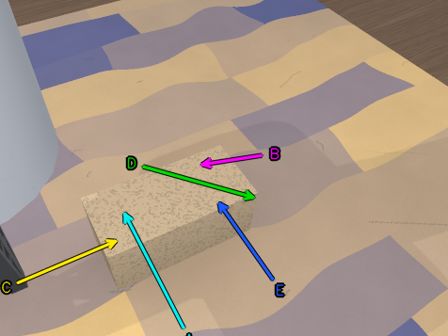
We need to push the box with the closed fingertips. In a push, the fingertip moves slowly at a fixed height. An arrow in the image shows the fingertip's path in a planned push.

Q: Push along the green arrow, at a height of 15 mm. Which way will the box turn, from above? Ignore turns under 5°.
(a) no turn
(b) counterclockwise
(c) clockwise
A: c
